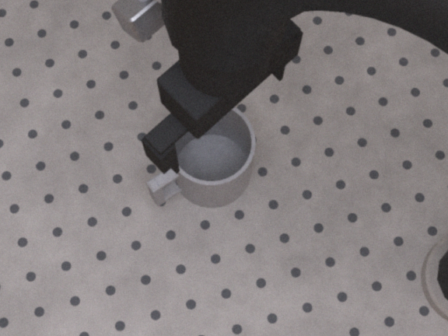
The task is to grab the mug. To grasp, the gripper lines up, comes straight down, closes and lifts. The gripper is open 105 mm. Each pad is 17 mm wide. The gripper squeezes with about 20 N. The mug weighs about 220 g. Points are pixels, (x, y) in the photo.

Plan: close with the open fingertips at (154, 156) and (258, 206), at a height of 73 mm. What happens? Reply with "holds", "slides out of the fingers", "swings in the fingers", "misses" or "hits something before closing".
holds
